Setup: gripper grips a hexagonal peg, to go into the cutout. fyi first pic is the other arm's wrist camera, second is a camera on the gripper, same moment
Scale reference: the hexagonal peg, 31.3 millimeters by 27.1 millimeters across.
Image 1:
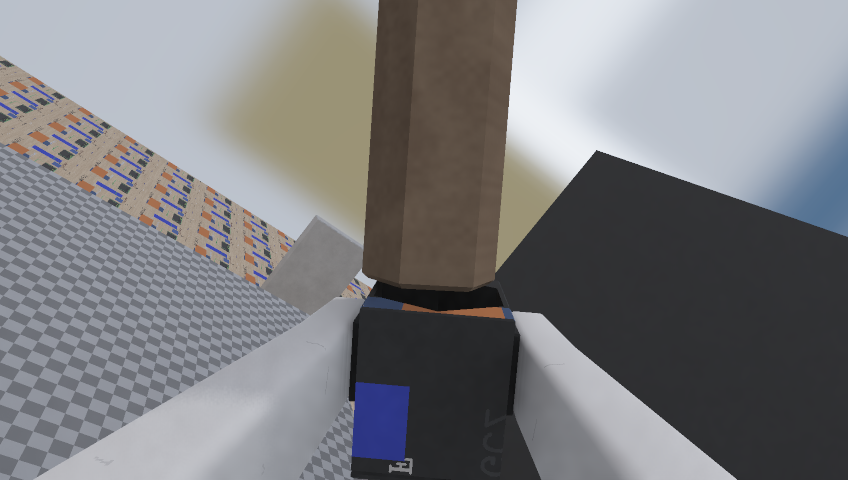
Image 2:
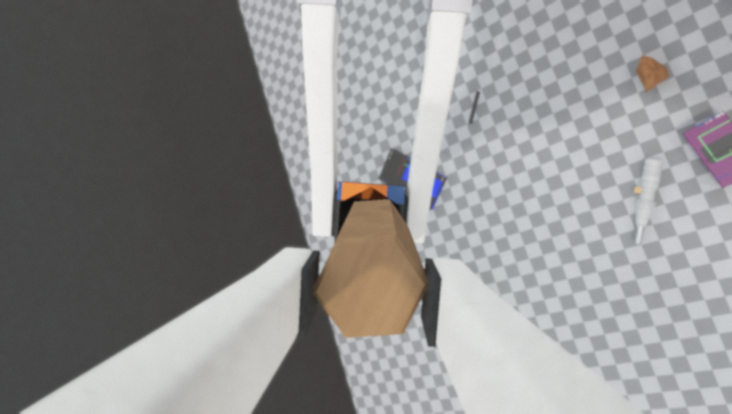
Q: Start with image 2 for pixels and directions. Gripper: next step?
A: Tilt the hexagonal peg's tail end 4° up in the image, pivoting on its tip. Twist it 22° counterclockwise, as seen from its tail end. Move the hexagonal peg 2 mm left and 4 mm up in the image. Then guide it straight in.
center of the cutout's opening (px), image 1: (439, 291)
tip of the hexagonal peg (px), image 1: (428, 280)
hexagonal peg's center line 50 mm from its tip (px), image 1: (444, 62)
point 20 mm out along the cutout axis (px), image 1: (446, 204)
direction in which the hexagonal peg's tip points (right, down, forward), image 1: [-0.07, 0.99, 0.08]
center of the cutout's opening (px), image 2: (369, 221)
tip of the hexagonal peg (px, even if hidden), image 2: (374, 230)
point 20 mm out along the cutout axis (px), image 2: (368, 225)
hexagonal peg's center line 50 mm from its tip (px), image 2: (372, 255)
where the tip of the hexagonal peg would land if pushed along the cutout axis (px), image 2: (374, 229)
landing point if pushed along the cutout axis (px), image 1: (428, 287)
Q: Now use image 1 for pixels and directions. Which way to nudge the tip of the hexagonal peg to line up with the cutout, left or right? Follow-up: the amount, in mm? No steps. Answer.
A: right, 3 mm
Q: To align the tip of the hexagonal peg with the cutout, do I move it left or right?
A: right
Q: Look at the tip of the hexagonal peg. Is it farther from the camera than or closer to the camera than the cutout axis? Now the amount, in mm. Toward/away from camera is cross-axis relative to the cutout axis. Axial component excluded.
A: farther, 4 mm
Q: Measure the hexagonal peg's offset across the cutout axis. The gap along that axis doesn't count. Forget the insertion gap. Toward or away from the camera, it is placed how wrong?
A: Too far away from the camera
